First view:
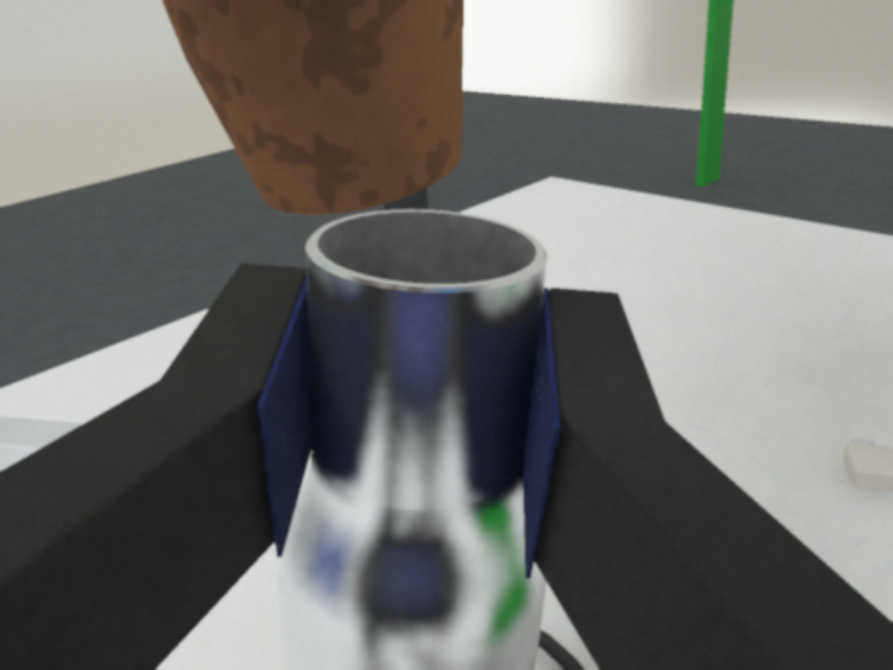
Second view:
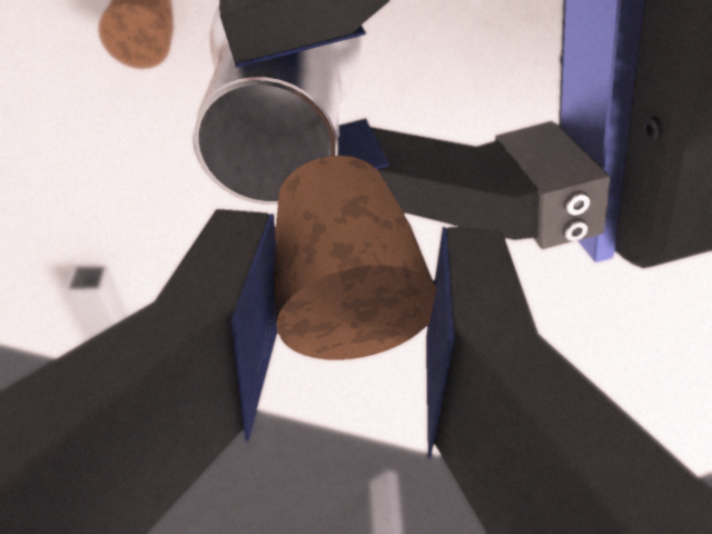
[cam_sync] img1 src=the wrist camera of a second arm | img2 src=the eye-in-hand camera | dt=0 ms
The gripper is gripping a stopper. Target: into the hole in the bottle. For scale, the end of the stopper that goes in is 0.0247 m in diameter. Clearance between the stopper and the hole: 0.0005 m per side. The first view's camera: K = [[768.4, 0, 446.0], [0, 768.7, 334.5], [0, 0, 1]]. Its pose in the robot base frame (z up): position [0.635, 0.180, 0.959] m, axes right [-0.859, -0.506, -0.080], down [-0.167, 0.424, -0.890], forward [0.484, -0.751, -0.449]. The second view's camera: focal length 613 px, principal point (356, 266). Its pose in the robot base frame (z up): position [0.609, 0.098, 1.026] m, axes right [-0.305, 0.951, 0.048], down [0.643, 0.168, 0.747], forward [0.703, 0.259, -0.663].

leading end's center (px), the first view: (361, 168)
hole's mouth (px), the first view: (427, 243)
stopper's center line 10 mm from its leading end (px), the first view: (335, 64)
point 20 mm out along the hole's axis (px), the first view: (435, 64)
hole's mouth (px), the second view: (265, 147)
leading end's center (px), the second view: (331, 197)
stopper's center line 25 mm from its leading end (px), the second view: (357, 307)
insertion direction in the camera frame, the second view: [0.00, -0.66, 0.75]
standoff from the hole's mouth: 11 mm
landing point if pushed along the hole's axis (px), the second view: (333, 164)
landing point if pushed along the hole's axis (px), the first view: (361, 277)
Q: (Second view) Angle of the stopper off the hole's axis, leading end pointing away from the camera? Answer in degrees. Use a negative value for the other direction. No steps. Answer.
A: -9
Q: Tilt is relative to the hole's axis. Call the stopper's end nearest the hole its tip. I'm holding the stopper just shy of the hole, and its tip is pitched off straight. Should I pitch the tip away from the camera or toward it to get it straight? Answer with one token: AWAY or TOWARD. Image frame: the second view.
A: AWAY
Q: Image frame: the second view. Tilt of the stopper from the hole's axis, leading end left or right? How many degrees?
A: left, 12°
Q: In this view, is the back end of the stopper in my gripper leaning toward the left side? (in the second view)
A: No
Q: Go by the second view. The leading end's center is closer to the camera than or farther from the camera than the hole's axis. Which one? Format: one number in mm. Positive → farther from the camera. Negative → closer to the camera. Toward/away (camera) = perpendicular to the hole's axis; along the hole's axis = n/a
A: 1
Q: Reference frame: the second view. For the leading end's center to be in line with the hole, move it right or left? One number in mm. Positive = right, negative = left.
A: -14
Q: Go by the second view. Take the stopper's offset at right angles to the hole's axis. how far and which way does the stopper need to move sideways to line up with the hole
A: 14 mm left
